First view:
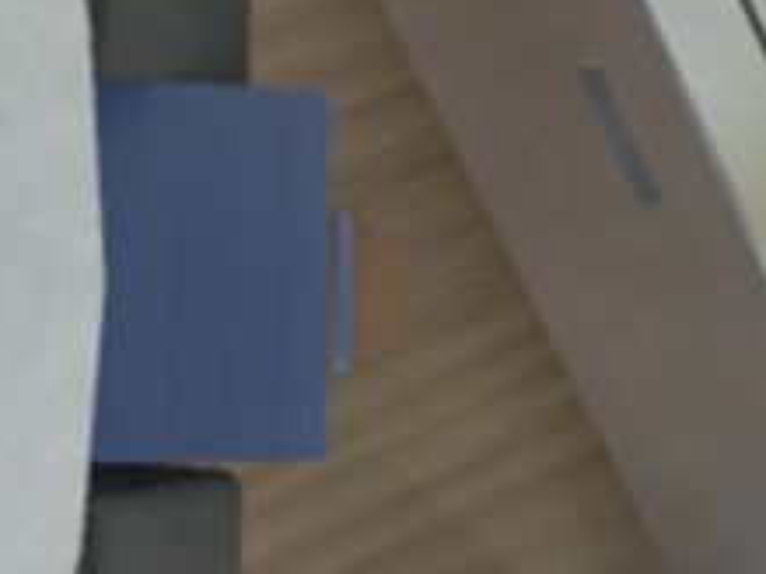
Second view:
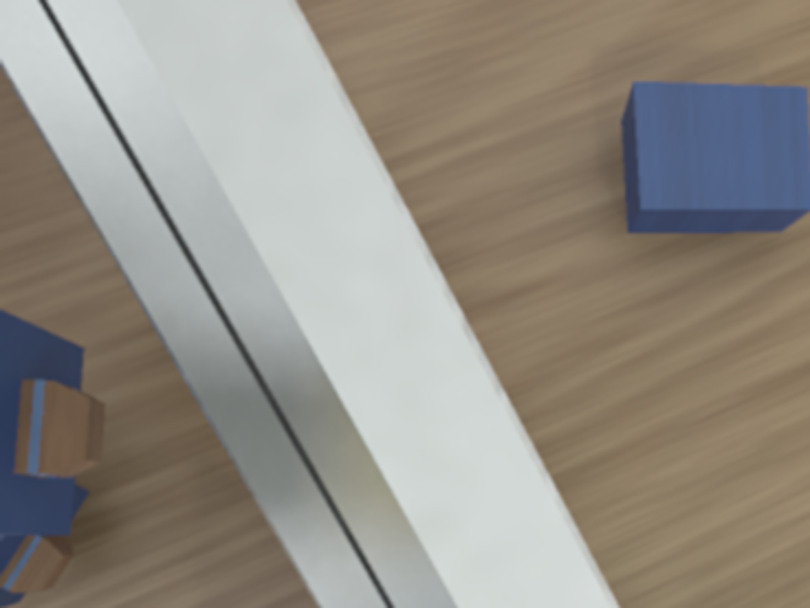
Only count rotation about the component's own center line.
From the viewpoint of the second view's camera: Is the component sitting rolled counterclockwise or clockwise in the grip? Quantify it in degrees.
8 deg clockwise

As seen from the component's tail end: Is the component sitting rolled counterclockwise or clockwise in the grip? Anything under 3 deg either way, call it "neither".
counterclockwise
